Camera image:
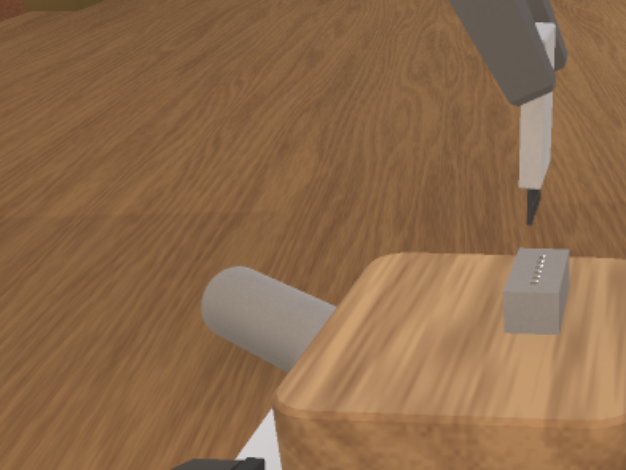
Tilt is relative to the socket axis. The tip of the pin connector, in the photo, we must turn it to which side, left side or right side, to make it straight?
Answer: right

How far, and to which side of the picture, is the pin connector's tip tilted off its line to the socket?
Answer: 3° to the left

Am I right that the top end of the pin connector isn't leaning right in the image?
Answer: No

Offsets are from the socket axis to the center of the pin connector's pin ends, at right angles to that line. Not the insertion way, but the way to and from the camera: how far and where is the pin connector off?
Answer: 1.6 mm too far from the camera
